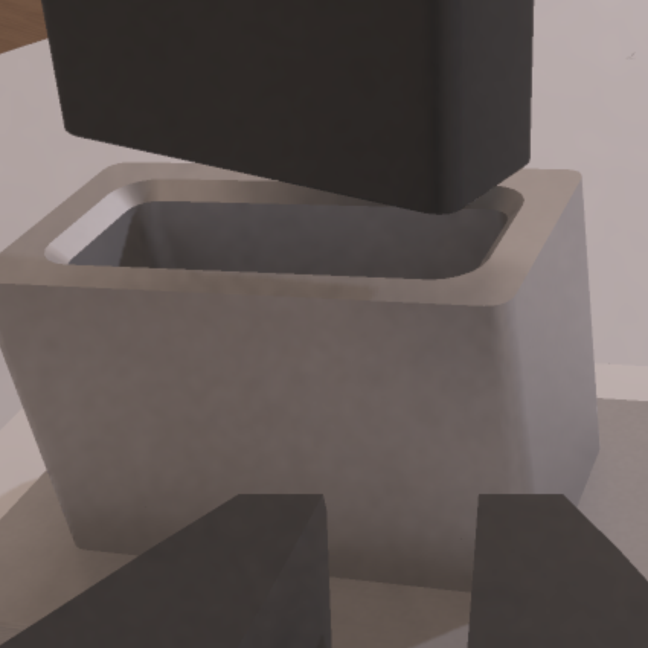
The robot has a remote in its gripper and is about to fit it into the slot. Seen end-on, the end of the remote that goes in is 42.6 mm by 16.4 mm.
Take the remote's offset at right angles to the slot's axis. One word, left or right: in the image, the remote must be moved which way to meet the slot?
left
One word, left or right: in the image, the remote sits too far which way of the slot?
right
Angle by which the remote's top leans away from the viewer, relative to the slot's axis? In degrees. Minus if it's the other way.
0.7
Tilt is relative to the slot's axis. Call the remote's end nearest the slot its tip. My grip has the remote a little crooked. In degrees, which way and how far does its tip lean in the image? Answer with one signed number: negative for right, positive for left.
6.7°
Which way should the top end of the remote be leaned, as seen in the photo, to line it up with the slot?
Left
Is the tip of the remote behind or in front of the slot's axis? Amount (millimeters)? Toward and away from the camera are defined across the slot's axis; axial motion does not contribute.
6.4 mm in front
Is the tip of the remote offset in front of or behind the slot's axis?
In front
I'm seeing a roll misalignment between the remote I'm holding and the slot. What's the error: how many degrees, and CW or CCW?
11.7° CW
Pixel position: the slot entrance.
(282, 224)
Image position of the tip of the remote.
(292, 145)
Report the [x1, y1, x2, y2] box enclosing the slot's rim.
[51, 184, 512, 271]
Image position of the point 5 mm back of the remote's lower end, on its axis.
(288, 90)
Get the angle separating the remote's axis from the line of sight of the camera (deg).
71.0
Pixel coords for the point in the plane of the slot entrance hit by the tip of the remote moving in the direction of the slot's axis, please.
(312, 246)
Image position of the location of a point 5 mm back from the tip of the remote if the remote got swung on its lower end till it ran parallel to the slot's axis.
(281, 91)
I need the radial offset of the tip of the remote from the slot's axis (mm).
6.9
